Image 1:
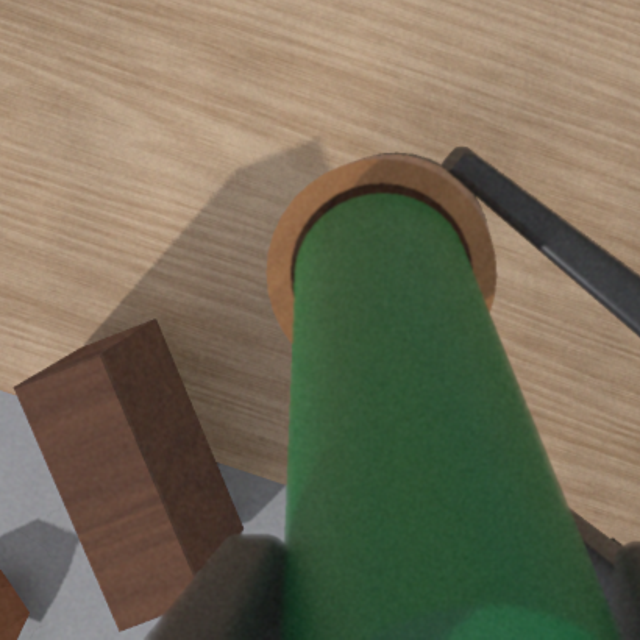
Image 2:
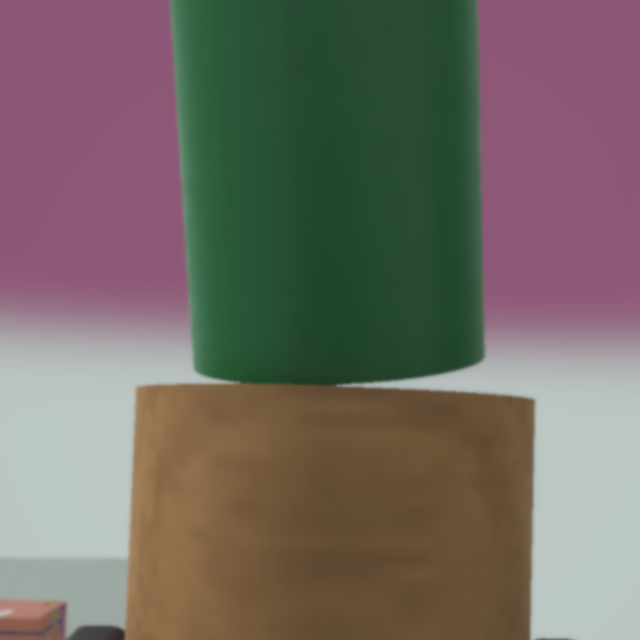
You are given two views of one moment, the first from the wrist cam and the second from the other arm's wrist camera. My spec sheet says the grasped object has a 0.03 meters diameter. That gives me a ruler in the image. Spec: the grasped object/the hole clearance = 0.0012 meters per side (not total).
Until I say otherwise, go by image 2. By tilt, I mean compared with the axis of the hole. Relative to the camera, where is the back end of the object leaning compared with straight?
Toward the camera
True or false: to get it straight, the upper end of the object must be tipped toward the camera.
False
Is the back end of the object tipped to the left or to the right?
left
